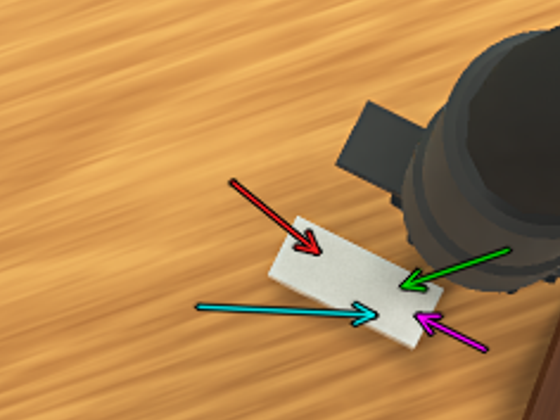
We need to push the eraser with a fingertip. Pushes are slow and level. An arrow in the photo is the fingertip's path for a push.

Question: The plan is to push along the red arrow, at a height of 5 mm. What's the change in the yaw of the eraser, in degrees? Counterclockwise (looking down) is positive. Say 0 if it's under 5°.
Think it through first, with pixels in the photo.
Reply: The push goes from [232, 182] to [317, 251].
In the photo, it goes mostly right.
The center of mass is at [355, 283].
The push's line passes through the center of mass.
Pushing right, through the center of mass, slides it with almost no turn.
Answer: 0
